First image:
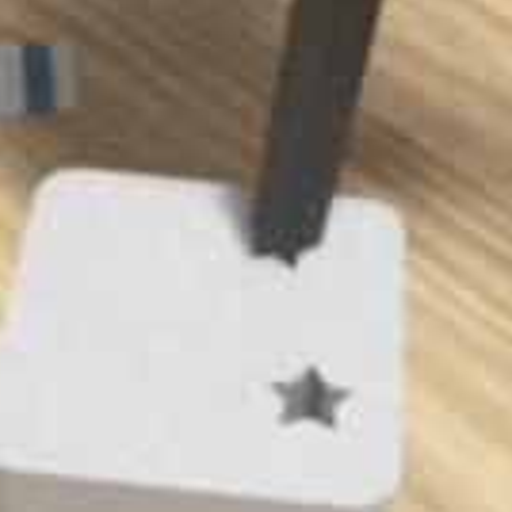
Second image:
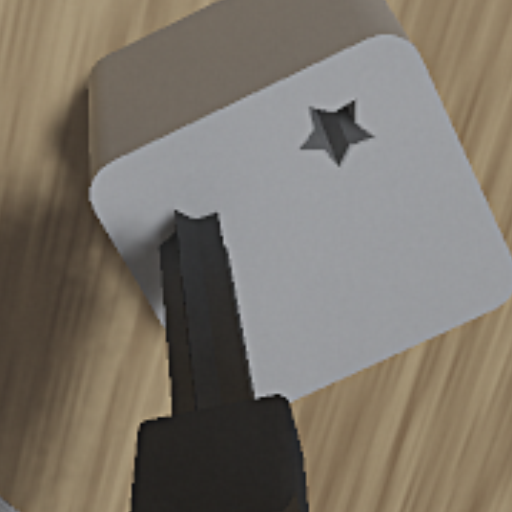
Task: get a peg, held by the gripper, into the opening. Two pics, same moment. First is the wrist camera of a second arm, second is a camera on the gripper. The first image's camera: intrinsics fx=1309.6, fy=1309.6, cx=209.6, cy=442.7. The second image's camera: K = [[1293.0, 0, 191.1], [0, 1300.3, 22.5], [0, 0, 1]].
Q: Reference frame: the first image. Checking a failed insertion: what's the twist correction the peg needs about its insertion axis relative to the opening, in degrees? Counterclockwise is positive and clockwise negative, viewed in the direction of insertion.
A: 12°
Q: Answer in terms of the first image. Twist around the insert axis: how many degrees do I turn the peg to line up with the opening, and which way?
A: 12°, counterclockwise
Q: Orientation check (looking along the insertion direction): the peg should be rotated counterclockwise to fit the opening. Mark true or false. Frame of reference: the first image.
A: True
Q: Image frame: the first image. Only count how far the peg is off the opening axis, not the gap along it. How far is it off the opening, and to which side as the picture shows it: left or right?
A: 7 mm to the left
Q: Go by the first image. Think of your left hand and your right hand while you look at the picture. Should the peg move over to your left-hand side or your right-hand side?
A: It should move over to the right-hand side.
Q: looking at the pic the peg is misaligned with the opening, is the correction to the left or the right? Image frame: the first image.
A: to the right
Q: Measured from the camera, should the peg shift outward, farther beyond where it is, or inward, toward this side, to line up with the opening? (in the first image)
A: Inward
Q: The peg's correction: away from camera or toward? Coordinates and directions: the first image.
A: Toward the camera.
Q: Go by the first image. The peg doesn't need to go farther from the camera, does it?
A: No, it doesn't.
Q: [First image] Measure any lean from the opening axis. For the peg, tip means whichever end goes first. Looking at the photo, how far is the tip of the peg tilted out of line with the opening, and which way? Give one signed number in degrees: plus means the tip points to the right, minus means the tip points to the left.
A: -4°
